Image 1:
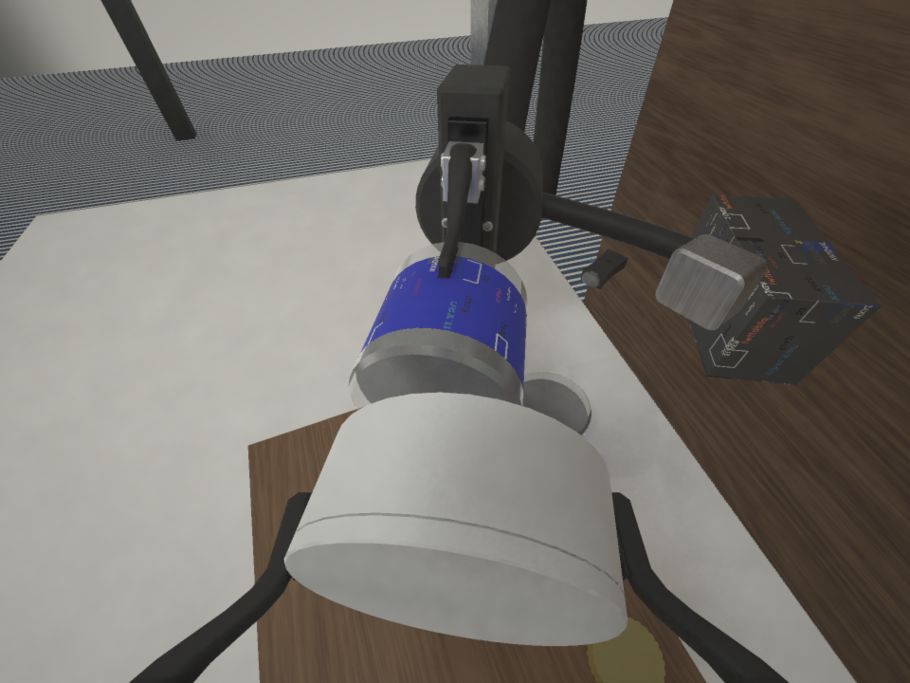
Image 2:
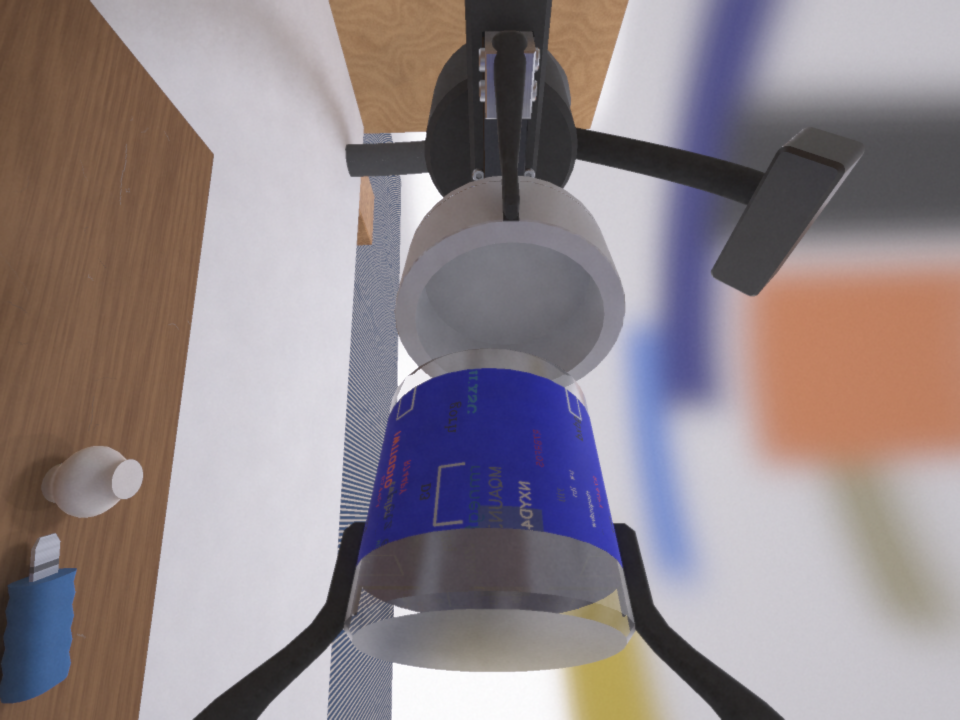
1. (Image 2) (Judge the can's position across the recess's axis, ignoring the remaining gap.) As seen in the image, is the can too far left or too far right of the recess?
Too far left

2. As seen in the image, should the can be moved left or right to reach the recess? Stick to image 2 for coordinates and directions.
Right

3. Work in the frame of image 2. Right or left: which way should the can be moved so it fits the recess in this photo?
right

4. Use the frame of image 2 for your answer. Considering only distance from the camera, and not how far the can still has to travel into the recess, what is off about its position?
It is too far from the camera

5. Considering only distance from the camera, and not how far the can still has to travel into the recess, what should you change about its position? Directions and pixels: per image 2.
Move it closer to the camera

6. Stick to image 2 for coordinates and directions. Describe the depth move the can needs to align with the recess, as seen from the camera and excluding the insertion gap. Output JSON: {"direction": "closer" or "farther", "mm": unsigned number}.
{"direction": "closer", "mm": 14.4}
